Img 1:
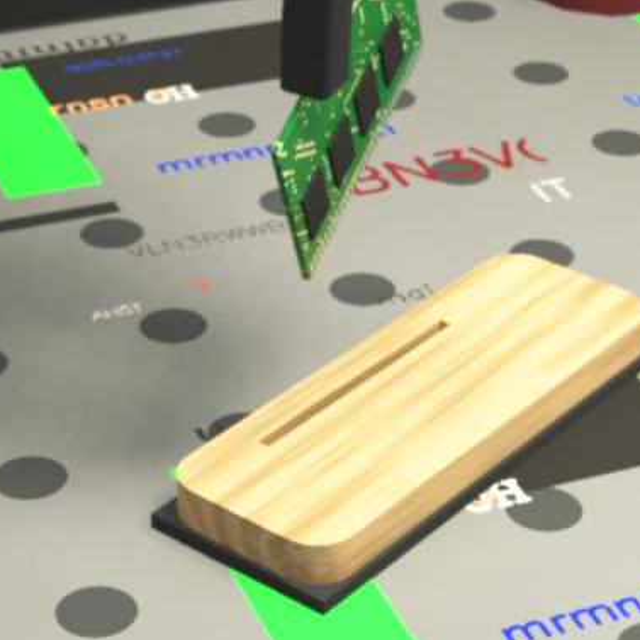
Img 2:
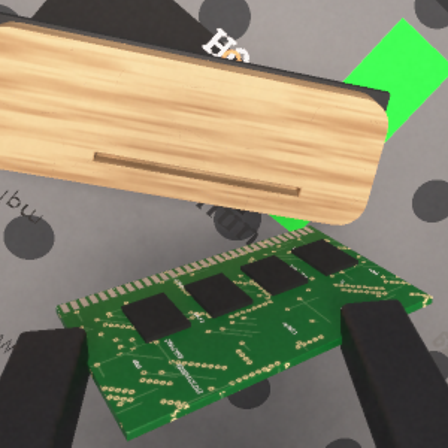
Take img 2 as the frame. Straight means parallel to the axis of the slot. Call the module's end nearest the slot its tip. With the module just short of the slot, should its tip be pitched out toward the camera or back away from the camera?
Out toward the camera
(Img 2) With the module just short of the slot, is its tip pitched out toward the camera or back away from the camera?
Back away from the camera
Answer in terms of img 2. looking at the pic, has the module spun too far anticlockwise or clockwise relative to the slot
anticlockwise
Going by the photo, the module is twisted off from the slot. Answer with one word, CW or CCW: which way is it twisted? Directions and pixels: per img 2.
CCW
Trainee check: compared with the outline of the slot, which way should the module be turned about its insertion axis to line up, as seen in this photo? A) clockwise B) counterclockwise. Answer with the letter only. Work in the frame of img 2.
A
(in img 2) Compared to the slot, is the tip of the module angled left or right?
Left.
